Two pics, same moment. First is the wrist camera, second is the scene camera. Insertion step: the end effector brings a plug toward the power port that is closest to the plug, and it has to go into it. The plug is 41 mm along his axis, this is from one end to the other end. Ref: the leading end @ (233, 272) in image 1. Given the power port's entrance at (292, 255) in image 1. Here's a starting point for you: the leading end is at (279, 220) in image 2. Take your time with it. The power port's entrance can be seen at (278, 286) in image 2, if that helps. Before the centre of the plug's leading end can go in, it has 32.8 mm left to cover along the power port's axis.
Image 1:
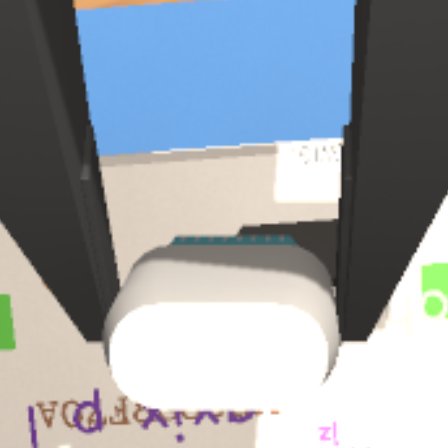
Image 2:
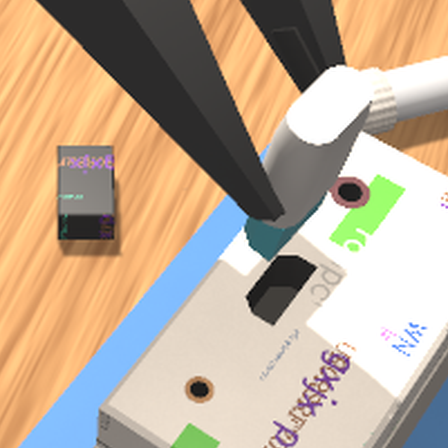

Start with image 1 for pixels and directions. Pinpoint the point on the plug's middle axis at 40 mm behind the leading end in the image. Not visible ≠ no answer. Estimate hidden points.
(219, 354)
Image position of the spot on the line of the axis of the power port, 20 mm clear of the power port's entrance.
(292, 264)
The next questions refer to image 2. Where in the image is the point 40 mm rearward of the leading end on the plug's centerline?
(328, 108)
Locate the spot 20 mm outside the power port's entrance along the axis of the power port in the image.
(290, 235)
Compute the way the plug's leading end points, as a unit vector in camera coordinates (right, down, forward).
[-0.11, 0.56, 0.82]
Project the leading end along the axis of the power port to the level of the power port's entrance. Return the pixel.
(260, 306)
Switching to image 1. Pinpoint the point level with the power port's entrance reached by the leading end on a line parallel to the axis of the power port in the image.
(244, 256)
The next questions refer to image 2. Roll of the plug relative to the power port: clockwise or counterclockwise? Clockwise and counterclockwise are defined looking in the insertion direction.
Clockwise
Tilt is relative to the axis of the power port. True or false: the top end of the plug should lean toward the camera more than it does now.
False
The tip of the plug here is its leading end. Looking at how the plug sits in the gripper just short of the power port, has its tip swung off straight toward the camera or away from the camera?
Its tip has swung 2° away from the camera.
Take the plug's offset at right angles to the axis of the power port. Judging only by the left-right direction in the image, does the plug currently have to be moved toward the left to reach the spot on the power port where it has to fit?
No
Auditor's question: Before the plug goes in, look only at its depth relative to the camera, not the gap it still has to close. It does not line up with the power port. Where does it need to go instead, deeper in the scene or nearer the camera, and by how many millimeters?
Deeper in the scene, 6.2 mm
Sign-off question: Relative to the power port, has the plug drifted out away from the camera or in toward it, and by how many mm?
In toward the camera, 6.2 mm
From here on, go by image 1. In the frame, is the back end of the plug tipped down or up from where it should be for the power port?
down
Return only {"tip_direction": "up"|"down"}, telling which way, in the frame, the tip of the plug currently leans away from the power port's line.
{"tip_direction": "up"}
